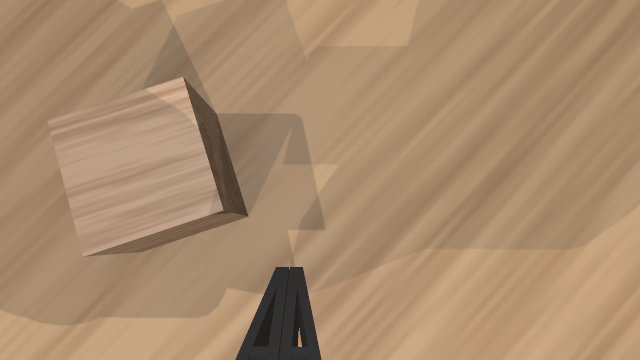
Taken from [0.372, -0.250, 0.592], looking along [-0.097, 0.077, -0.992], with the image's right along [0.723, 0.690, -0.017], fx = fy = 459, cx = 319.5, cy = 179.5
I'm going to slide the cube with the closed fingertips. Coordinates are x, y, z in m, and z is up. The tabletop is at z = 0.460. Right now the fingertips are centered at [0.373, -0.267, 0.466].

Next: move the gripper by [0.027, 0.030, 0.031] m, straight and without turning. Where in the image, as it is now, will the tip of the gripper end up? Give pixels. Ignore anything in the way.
[478, 287]

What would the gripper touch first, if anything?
Nothing

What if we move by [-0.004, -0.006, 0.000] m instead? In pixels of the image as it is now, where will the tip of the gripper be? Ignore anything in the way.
[264, 290]

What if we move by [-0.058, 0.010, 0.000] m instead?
[168, 114]
